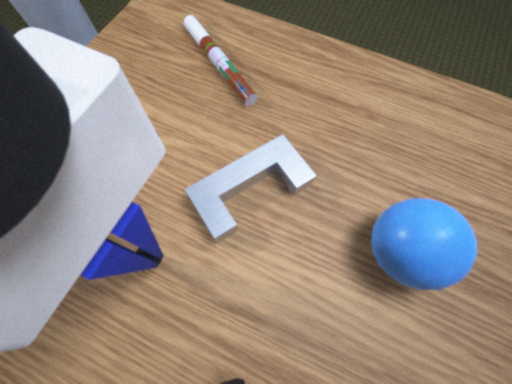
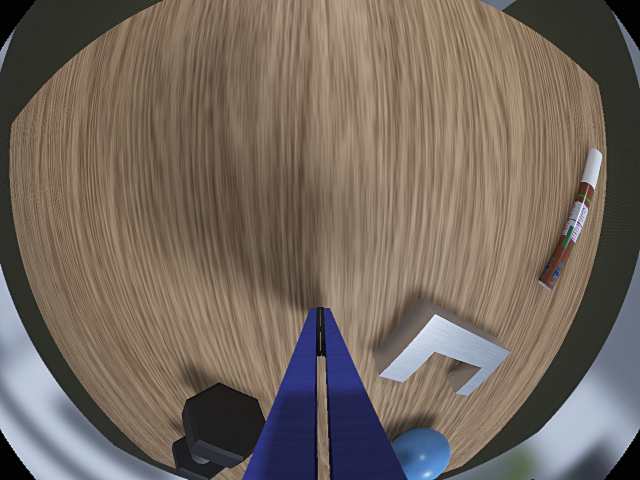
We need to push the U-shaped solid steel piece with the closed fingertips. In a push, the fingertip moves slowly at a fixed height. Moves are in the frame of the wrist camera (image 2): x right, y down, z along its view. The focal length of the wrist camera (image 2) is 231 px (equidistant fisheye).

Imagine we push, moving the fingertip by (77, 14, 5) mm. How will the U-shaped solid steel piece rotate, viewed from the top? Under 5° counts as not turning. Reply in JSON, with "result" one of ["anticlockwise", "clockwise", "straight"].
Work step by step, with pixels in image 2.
The push goes from (320, 315) to (439, 326).
In image 2, it goes mostly right.
The center of mass is at (456, 350). Projected to the push's height, it's at (453, 346).
The push's line passes above the center of mass.
Pushing right, above the center of mass, turns it clockwise.
Answer: {"result": "clockwise"}
